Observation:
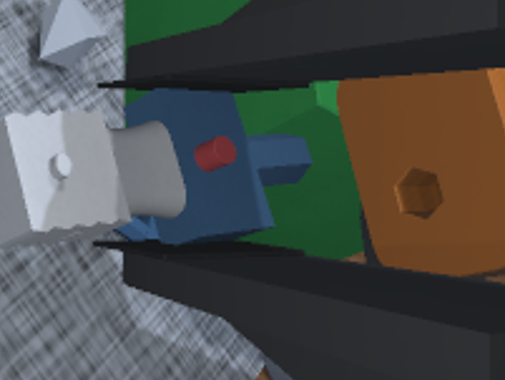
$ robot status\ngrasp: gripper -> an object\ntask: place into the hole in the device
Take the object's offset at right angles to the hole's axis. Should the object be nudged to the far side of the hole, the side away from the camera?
No
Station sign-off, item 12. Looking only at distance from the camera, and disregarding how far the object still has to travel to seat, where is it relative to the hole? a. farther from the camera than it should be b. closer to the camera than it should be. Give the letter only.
a
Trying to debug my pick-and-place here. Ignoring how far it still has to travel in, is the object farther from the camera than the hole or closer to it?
Farther
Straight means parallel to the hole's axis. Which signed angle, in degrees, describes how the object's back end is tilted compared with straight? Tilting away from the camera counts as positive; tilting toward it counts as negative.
-5°
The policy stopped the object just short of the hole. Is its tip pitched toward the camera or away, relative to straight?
Its tip is pitched away from the camera.
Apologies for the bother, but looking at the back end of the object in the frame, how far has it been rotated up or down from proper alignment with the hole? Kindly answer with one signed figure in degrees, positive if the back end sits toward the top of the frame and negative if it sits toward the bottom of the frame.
-3°
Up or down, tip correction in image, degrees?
Down 3°
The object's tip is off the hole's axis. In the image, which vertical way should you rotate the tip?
Down
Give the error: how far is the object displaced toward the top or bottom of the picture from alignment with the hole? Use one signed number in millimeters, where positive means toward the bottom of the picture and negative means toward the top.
-6 mm
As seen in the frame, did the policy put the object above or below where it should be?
Above
